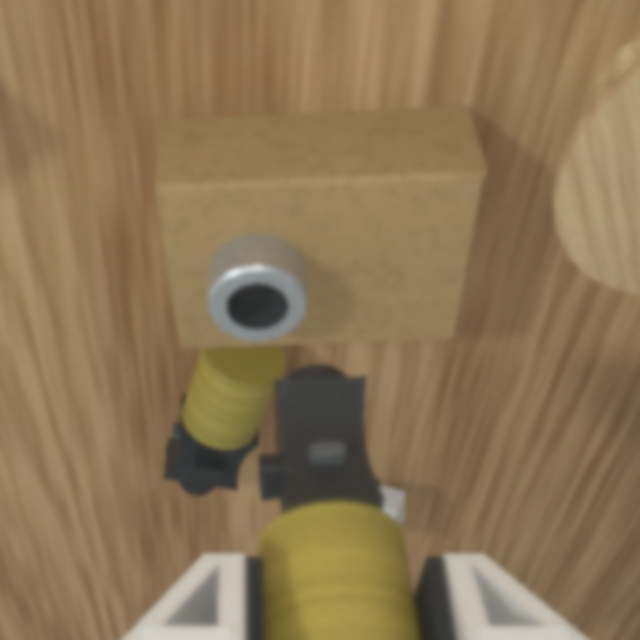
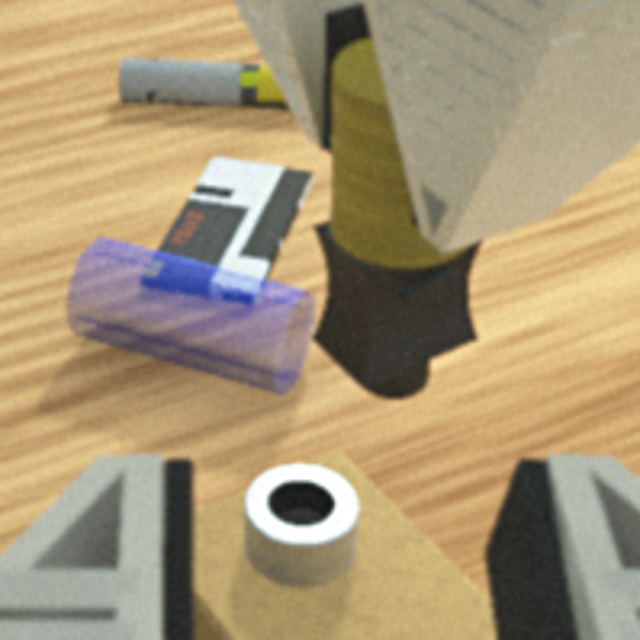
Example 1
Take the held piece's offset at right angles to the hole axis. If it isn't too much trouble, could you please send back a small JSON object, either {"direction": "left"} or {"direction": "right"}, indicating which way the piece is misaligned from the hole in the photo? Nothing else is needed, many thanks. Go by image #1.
{"direction": "right"}

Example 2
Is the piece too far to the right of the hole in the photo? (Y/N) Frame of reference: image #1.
Y

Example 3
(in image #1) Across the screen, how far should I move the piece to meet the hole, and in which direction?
7.4 mm to the left

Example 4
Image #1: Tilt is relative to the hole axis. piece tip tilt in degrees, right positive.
-2

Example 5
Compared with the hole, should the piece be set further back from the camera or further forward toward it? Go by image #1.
Further back

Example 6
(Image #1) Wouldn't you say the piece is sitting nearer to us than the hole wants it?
Yes

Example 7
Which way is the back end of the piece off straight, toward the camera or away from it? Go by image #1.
Away from the camera, by 2°.
